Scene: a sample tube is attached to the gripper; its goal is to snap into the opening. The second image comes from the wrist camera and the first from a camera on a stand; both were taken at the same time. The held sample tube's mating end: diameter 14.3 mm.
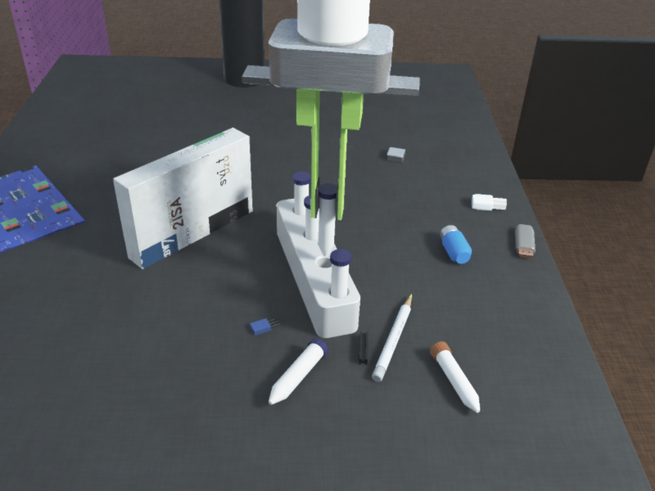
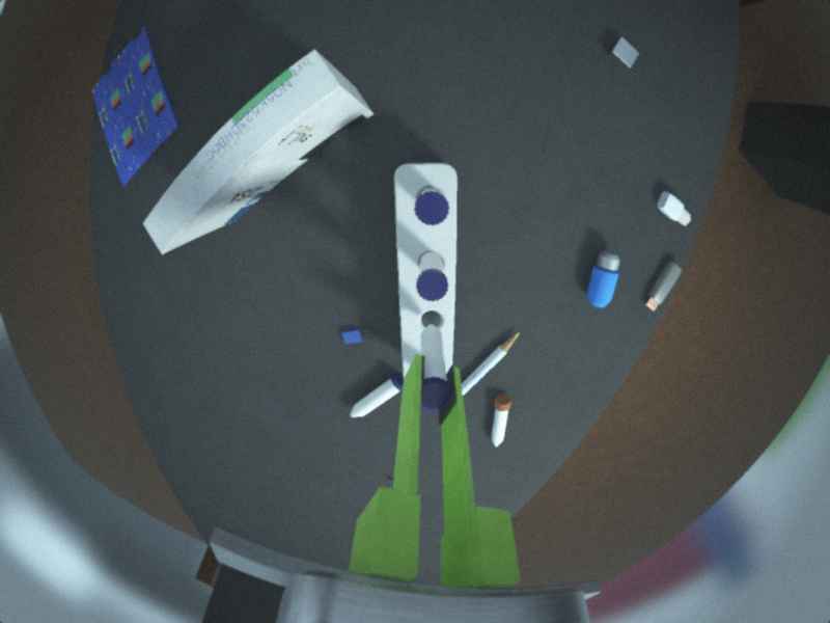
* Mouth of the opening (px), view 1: x=325, y=261
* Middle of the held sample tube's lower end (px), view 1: x=325, y=255
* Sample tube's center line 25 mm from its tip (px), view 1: x=326, y=233
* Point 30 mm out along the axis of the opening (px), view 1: x=326, y=235
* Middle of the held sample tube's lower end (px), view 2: x=431, y=326
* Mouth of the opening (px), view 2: x=431, y=320
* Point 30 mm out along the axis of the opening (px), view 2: x=431, y=343
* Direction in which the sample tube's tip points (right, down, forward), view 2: [0.02, -0.45, 0.89]
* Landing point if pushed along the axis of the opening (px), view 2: x=431, y=321
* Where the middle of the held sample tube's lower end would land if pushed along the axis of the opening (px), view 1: x=325, y=261
